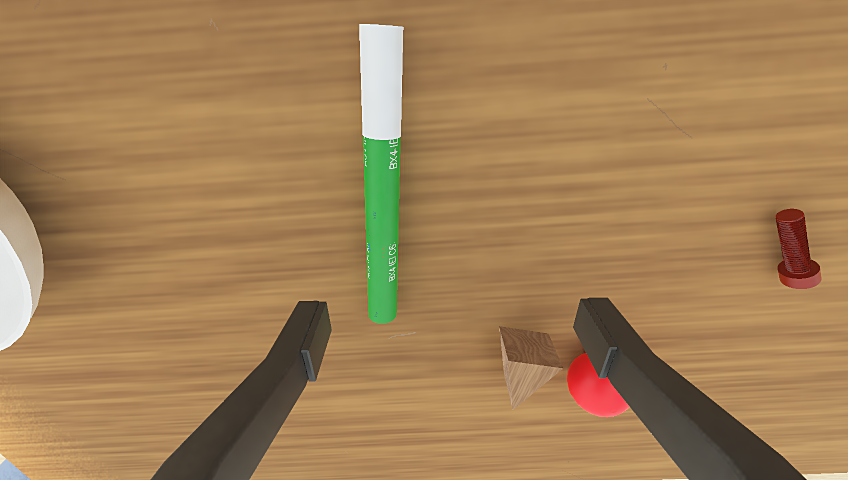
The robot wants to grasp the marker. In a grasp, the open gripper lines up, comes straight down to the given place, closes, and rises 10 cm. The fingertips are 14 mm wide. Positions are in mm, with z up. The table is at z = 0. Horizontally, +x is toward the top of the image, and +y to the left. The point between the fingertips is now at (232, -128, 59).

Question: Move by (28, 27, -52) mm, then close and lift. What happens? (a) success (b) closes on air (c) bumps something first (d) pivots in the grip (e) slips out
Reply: a

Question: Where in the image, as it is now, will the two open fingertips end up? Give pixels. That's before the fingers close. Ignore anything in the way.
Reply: (288, 193) and (488, 191)
